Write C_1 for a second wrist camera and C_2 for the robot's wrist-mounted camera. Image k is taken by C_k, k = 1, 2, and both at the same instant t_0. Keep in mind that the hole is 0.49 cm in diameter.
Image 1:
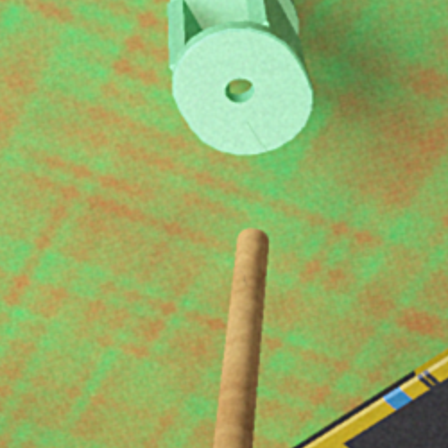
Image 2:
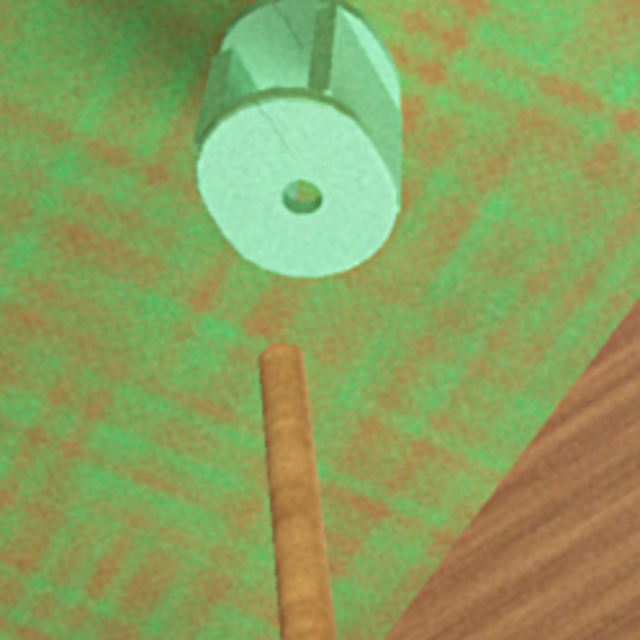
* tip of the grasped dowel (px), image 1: (253, 240)
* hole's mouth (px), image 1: (239, 90)
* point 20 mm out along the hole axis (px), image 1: (248, 163)
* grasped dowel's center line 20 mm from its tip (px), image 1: (243, 342)
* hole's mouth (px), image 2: (301, 197)
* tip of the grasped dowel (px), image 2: (281, 360)
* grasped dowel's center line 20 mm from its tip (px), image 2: (295, 507)
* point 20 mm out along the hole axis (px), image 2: (289, 303)
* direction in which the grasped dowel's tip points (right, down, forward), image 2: [-0.09, -0.50, 0.86]
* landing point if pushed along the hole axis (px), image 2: (303, 172)
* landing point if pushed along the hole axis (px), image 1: (238, 108)
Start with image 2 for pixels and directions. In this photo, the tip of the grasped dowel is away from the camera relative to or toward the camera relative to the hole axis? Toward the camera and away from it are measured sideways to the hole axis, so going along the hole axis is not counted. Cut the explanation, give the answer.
toward
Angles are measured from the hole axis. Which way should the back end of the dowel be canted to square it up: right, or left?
It should be canted left.
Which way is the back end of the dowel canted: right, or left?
It's canted right.
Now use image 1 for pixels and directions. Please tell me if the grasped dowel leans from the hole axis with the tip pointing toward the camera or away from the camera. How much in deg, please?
away, 1.5 degrees
